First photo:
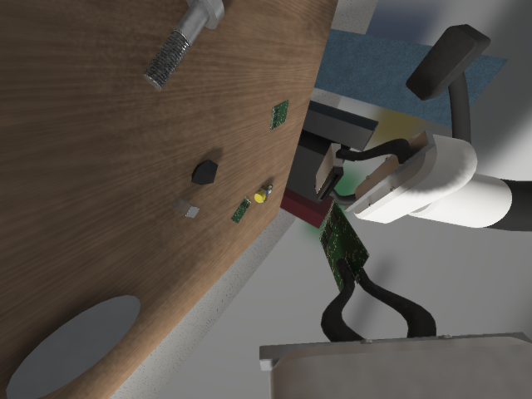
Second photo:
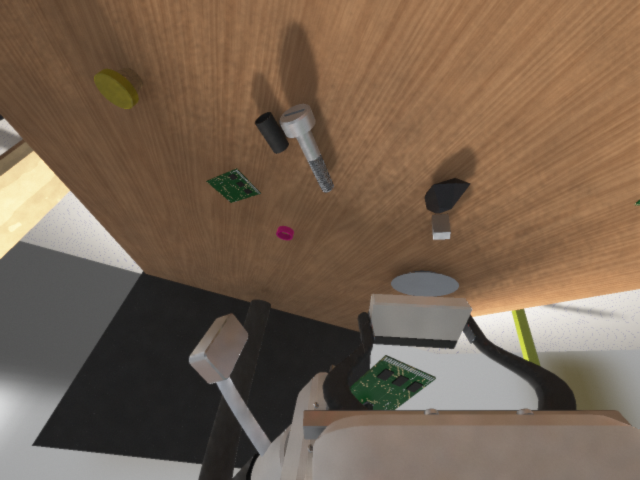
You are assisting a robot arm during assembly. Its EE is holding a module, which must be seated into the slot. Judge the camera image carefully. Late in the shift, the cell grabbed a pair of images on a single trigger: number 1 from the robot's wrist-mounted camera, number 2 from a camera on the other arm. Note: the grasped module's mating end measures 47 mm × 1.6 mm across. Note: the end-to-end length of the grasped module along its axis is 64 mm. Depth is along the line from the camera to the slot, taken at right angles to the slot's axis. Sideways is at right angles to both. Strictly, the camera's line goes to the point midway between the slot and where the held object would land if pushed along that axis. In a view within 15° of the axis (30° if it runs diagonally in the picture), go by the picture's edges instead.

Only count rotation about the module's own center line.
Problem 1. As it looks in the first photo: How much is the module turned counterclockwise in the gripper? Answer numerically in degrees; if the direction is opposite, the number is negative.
-9

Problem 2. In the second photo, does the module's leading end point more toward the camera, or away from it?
Toward

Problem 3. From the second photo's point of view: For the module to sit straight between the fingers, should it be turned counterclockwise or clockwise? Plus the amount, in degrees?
9° clockwise

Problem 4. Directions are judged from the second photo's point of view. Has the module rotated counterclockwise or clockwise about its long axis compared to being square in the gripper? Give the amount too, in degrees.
9° counterclockwise

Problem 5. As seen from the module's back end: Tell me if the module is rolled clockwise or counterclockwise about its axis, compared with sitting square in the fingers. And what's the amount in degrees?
9° clockwise
